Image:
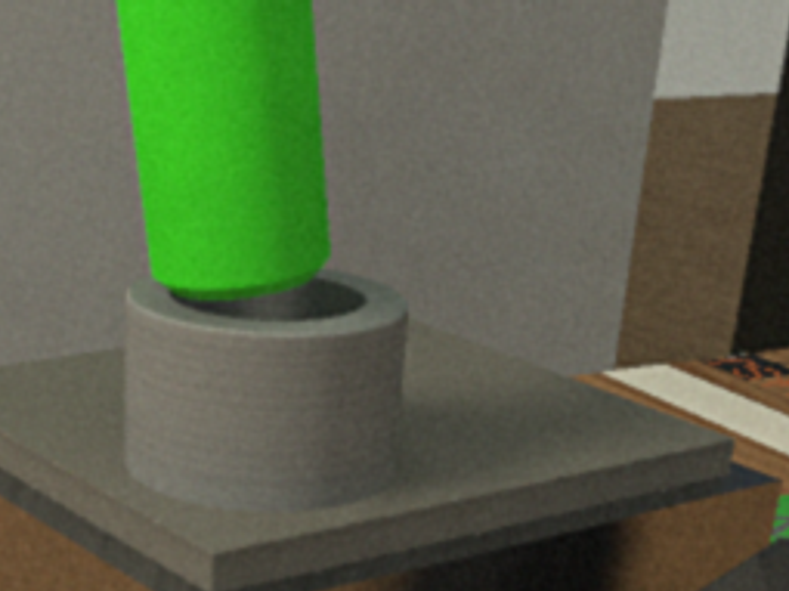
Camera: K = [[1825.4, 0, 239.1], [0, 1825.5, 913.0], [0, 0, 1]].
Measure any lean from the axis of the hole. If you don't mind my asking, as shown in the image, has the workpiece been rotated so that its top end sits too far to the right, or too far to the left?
Its top end sits 8° too far to the left.
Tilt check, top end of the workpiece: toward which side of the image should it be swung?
Right
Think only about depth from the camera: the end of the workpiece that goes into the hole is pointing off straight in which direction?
Away from the camera
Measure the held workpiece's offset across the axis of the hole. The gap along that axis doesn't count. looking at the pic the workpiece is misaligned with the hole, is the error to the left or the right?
to the left
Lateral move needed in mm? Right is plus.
4 mm
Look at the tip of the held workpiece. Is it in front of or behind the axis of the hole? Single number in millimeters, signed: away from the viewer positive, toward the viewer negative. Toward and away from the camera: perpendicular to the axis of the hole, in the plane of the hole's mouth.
-6
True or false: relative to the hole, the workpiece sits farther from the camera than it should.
False
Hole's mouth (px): (267,295)
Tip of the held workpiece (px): (242,277)
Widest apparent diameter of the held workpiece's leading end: 150 px
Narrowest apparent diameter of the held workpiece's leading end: 40 px
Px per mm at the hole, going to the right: 7.2
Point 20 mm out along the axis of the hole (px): (274,141)
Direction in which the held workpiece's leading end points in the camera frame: [0.10, 0.82, 0.56]
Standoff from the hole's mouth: 4 mm
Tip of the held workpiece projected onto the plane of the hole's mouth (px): (241,304)
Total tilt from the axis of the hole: 8°
